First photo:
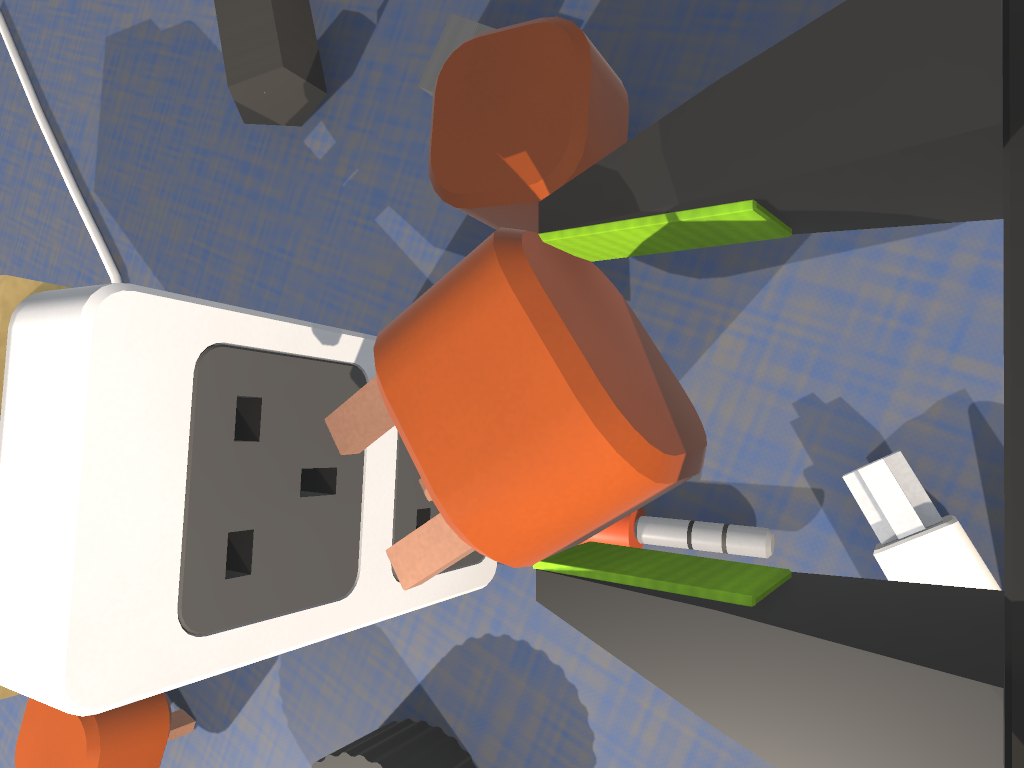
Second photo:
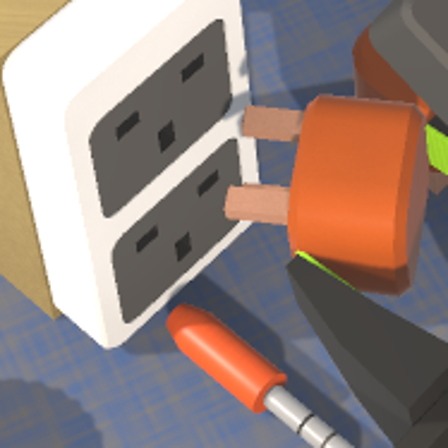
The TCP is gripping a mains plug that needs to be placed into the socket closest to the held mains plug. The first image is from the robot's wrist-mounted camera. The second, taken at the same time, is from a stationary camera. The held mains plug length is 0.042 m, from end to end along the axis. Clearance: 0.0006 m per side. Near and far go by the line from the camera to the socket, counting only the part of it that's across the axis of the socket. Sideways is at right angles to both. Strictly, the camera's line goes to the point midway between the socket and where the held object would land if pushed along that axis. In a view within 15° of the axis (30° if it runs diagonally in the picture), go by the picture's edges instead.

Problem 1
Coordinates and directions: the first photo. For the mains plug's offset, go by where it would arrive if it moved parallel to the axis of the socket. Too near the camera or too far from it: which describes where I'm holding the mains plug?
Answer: Too far from it.

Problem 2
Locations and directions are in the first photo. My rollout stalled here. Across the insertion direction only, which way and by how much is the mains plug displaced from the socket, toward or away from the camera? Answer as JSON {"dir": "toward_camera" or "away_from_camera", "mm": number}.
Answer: {"dir": "away_from_camera", "mm": 2}

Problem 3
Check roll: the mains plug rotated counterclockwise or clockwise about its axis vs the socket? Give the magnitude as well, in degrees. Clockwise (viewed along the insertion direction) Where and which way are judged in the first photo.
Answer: 3 deg counterclockwise

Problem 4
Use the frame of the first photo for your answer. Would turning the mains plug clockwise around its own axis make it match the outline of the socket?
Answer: yes

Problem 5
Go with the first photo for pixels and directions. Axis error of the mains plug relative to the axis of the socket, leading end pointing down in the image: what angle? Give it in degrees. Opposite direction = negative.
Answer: 33

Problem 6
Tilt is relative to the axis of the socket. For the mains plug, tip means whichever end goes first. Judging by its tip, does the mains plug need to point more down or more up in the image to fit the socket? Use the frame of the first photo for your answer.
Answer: up
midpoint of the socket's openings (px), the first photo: [288, 483]
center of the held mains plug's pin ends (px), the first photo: [408, 494]
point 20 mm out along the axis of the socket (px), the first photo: [376, 492]
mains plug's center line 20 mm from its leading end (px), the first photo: [499, 429]
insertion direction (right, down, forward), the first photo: [-0.87, -0.01, 0.49]
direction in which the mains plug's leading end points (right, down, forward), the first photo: [-0.73, 0.55, 0.40]
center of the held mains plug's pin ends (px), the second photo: [239, 181]
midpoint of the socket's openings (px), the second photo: [163, 119]
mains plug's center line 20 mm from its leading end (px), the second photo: [322, 190]
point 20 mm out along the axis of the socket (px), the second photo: [223, 165]
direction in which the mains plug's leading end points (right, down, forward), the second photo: [-0.97, -0.07, 0.21]
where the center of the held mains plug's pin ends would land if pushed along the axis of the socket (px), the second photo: [164, 123]
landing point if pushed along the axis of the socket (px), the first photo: [295, 483]
